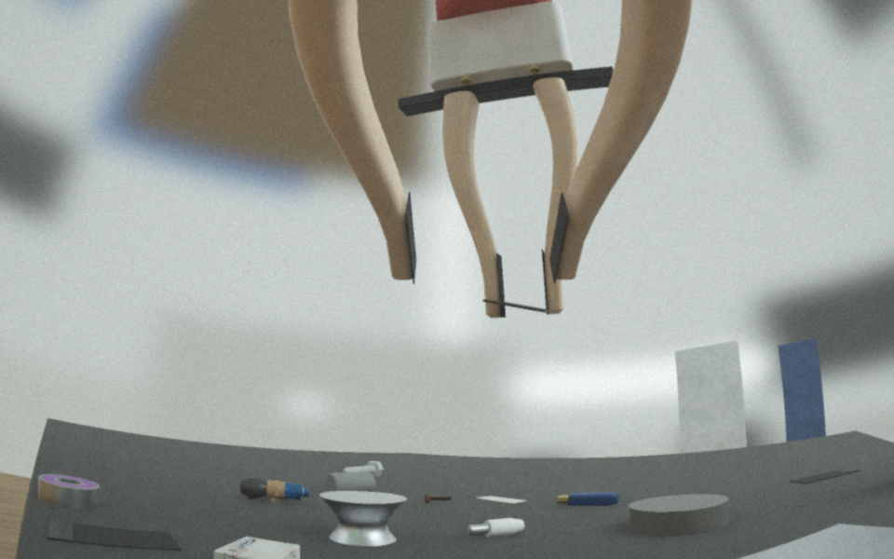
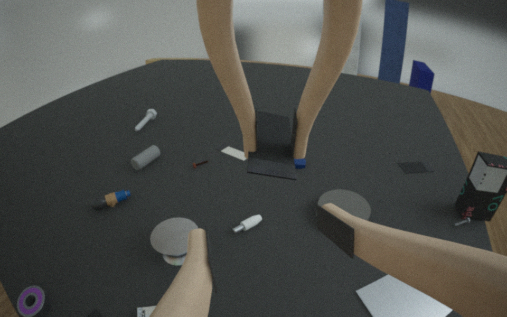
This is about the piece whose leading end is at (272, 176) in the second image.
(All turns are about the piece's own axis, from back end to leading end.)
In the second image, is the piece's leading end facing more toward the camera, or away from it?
toward
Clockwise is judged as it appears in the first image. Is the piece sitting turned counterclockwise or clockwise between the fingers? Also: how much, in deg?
clockwise, 14 degrees
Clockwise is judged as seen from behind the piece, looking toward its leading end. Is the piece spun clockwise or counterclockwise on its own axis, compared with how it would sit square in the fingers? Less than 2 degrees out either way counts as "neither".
counterclockwise
